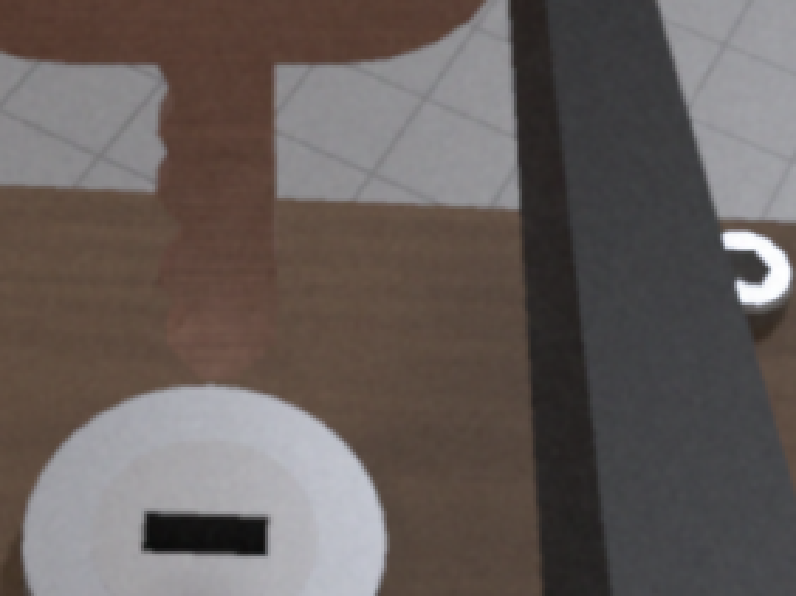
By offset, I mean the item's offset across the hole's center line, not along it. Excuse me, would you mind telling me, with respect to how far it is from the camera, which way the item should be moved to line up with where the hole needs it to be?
Nearer the camera
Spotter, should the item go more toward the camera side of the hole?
Yes
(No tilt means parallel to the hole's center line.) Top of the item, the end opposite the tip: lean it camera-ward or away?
Away
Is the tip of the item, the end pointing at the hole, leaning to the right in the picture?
Yes
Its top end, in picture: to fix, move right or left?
right
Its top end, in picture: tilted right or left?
left
